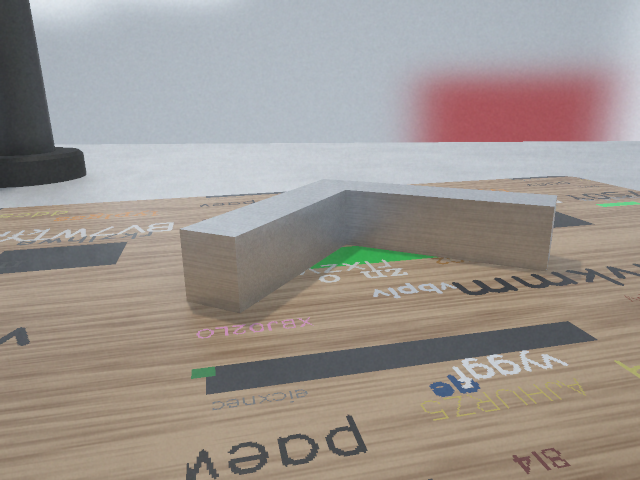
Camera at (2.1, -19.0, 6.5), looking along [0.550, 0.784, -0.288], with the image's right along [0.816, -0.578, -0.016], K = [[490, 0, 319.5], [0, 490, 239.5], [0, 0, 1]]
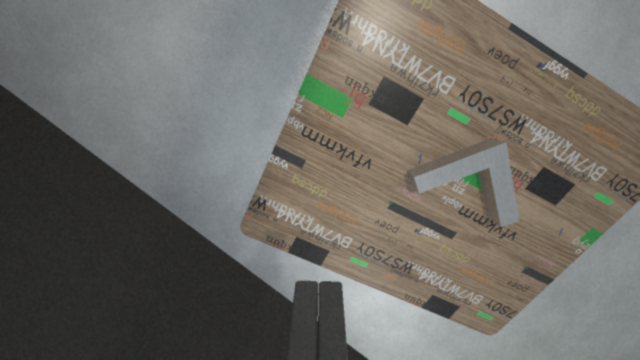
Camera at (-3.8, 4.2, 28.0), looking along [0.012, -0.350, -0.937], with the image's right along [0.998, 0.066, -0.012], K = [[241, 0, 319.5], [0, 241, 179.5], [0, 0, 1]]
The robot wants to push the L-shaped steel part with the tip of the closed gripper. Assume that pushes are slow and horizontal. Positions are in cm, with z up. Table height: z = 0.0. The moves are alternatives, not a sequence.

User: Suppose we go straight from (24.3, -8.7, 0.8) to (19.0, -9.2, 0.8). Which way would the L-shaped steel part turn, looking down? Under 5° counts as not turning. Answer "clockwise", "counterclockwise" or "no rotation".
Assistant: clockwise

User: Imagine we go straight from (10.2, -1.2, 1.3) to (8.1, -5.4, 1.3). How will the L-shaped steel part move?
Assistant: It slides, and turns counterclockwise by about 20° (seen from above).

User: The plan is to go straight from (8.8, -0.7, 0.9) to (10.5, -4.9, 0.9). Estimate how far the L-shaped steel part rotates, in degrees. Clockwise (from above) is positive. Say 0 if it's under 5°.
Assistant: -22

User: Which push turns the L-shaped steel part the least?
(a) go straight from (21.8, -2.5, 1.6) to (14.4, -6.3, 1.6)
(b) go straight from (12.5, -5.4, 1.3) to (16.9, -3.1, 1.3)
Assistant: (b)

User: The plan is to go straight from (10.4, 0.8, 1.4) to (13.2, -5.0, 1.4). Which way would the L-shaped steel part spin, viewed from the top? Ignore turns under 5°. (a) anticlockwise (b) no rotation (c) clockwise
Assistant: a

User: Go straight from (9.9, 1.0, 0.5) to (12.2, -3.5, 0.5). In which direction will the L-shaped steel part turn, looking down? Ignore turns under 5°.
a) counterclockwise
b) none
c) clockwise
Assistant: a

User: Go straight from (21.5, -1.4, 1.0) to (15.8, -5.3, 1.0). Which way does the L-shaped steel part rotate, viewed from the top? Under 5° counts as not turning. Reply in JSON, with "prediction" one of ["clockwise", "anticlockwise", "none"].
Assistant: {"prediction": "clockwise"}

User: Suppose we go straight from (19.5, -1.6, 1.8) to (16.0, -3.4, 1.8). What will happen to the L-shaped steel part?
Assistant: It slides along with almost no turn.

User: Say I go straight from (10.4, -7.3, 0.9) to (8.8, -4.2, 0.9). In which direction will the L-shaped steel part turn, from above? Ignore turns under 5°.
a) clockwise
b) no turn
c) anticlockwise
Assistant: a
